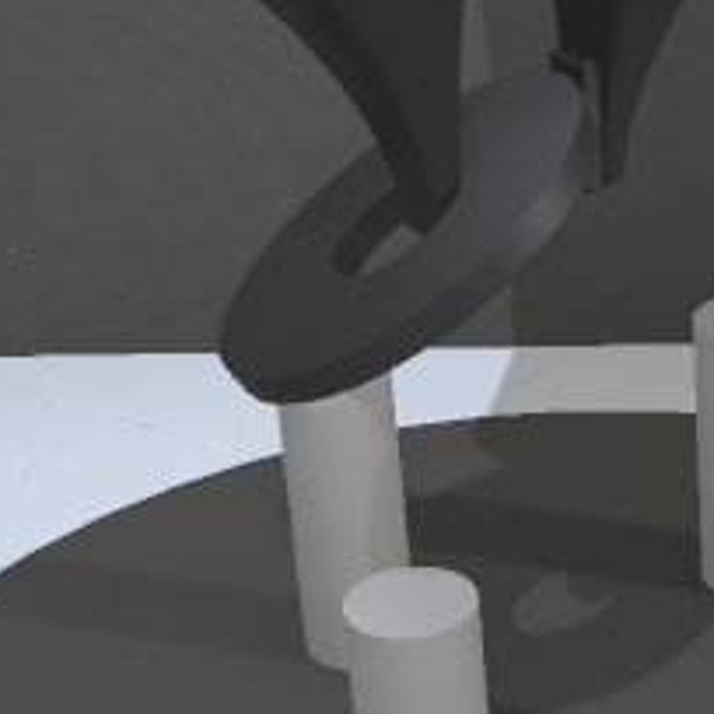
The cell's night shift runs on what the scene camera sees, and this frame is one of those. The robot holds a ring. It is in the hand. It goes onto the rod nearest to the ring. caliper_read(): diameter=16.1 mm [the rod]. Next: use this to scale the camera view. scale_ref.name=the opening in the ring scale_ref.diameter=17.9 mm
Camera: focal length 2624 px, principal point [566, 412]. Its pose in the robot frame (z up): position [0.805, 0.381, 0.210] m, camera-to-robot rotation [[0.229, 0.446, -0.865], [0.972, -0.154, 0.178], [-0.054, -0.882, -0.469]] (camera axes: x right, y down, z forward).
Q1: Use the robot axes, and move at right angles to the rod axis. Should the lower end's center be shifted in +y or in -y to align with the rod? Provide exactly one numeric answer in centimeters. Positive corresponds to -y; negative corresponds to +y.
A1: +0.44

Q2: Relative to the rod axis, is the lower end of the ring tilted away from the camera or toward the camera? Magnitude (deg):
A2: away, 0.7°

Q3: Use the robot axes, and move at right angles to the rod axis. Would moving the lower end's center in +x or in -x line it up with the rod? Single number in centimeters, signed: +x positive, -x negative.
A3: -0.16

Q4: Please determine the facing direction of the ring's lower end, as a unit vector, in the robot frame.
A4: [0.06, 0.52, -0.85]

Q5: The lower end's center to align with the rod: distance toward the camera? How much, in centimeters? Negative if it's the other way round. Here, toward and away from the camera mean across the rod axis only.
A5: -0.10

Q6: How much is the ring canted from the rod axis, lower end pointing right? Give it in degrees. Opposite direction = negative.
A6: +31.6

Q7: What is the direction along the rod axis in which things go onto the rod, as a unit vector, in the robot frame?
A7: [0.00, 0.00, -1.00]
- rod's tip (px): [410, 601]
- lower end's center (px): [418, 247]
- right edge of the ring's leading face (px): [601, 122]
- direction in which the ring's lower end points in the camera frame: [0.57, 0.70, 0.44]
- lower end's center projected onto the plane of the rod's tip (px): [449, 602]
